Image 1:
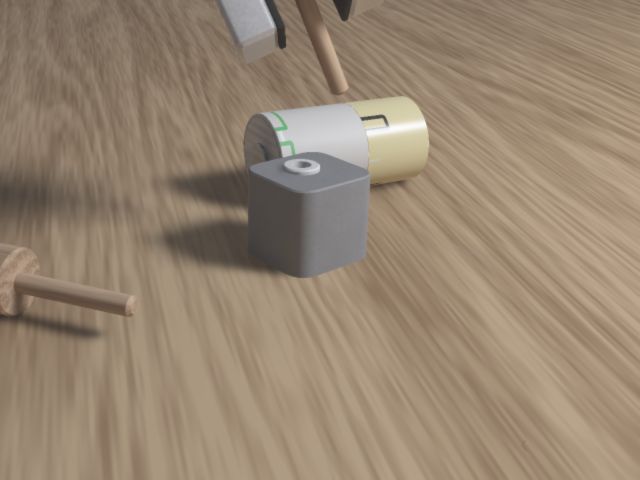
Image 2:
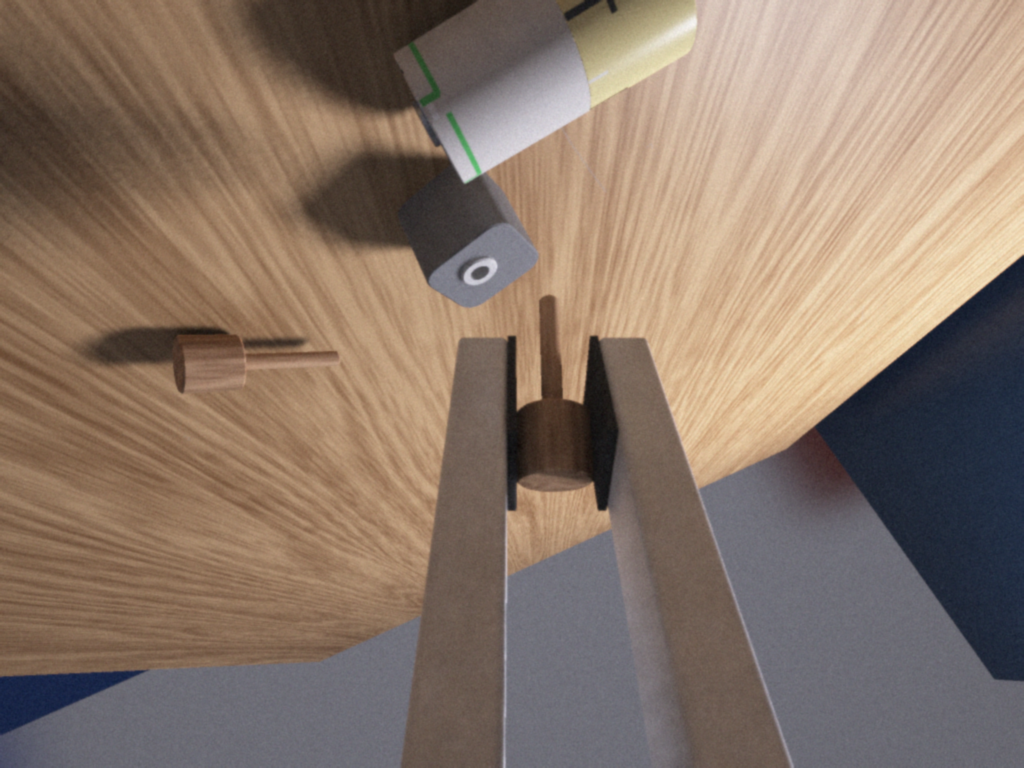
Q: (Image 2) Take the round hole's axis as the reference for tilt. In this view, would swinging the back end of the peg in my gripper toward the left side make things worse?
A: Yes
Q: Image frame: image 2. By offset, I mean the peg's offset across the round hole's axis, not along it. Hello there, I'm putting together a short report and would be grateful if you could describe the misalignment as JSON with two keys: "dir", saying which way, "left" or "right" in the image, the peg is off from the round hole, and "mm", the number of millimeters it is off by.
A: {"dir": "right", "mm": 11.7}
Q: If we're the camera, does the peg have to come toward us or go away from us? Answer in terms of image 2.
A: away from us
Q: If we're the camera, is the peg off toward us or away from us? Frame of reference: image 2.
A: toward us
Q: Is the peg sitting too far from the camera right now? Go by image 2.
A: No
